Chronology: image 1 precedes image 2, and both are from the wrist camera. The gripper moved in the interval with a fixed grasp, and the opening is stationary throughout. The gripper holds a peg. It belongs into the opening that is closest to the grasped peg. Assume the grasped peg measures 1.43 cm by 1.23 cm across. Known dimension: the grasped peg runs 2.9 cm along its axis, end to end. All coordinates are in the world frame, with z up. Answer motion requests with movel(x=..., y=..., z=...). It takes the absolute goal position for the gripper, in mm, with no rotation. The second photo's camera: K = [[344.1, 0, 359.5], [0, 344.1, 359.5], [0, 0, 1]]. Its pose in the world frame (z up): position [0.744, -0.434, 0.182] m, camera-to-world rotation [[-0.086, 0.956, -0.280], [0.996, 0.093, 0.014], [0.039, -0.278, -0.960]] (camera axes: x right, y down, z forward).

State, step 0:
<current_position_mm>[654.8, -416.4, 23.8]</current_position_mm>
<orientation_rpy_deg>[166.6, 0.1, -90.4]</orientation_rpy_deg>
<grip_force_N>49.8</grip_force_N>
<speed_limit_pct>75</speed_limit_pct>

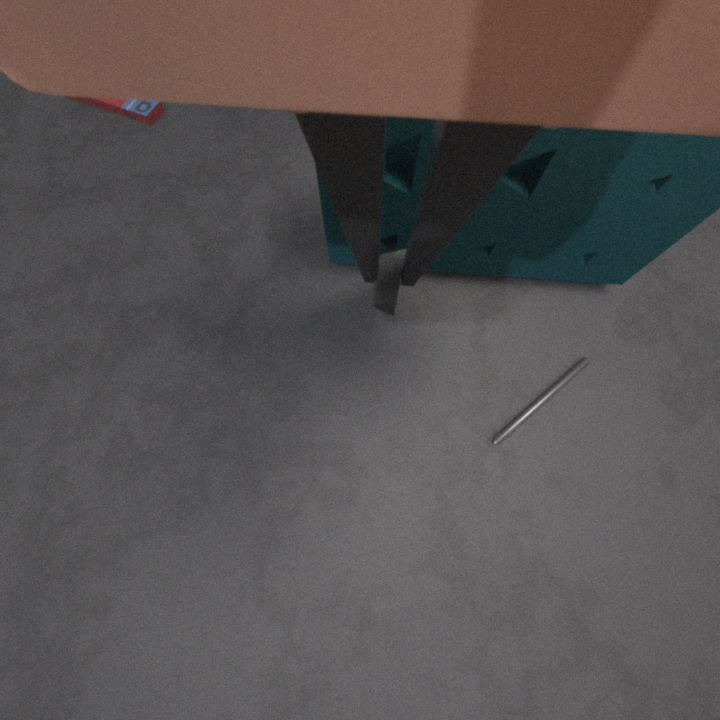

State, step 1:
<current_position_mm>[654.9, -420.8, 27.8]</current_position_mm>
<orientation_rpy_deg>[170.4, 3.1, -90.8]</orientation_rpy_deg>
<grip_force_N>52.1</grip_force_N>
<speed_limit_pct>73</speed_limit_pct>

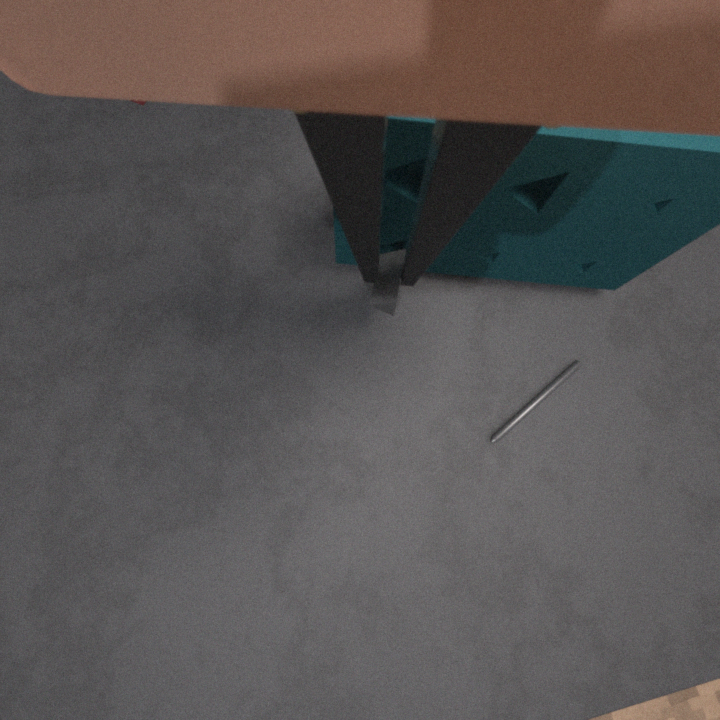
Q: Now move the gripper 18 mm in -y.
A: movel(x=654.9, y=-438.8, z=27.8)
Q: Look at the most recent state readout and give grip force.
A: 52.1 N
